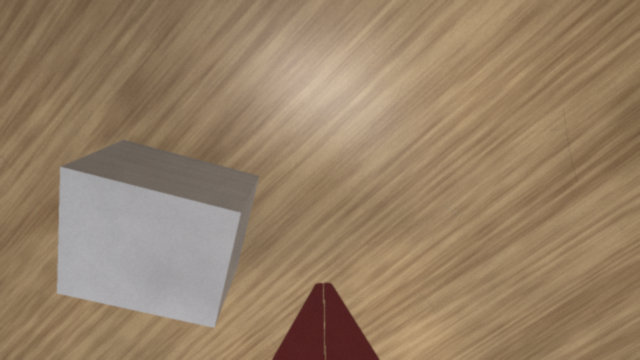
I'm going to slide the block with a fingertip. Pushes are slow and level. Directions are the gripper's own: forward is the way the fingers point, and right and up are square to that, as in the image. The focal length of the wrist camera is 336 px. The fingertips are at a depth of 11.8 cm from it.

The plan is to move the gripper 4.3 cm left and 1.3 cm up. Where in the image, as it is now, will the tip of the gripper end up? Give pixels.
[194, 257]

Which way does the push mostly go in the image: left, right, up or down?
left

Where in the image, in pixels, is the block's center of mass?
[167, 229]

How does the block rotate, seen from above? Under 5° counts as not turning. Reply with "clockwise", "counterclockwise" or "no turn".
no turn

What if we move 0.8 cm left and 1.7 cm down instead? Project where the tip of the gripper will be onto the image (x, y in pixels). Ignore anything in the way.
[301, 325]

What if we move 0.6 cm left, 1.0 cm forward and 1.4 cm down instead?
[308, 298]
